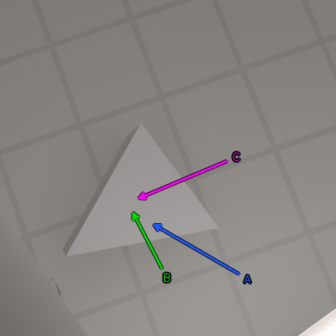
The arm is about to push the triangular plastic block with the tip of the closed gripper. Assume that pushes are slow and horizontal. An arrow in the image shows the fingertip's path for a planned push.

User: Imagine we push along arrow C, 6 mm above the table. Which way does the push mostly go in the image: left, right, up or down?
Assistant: left

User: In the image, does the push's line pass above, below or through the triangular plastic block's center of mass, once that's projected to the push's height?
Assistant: Through it

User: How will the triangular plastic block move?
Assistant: It slides along with almost no turn.
